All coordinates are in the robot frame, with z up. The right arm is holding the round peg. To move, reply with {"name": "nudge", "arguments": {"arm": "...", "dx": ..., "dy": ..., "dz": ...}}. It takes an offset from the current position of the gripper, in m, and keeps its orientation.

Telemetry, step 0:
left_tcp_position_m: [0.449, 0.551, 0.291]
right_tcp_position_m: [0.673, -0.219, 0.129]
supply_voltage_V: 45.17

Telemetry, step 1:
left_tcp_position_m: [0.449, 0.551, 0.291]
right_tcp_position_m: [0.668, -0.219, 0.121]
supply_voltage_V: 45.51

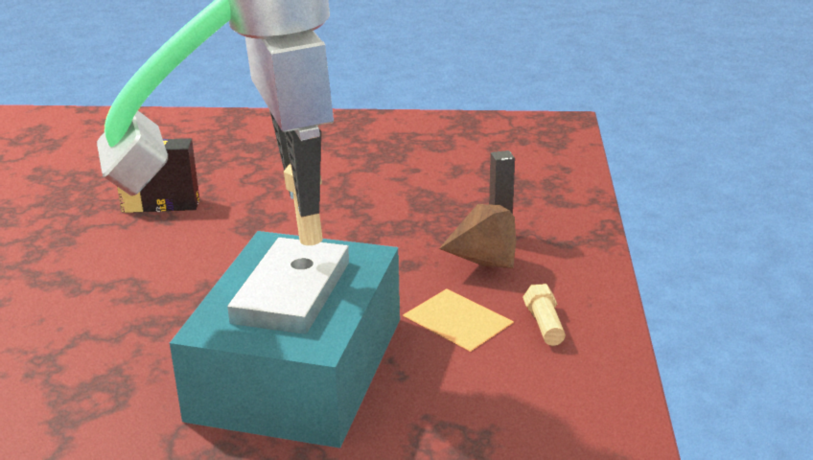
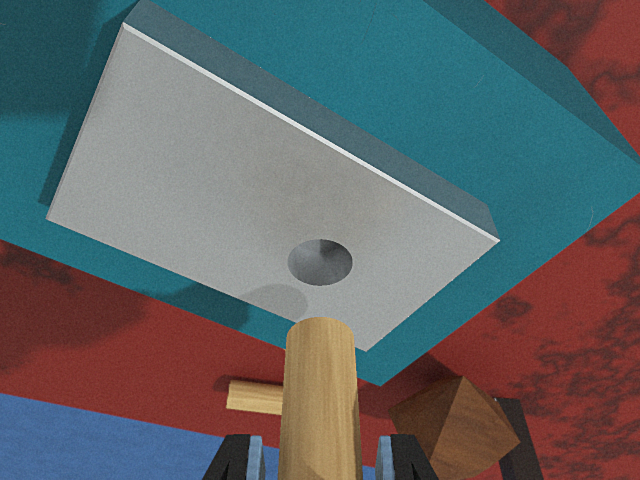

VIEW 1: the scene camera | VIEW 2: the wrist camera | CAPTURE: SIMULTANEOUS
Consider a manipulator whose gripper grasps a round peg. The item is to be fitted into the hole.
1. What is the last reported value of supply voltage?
45.51 V
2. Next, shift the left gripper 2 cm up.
{"name": "nudge", "arguments": {"arm": "left", "dx": 0.000, "dy": 0.000, "dz": 0.020}}
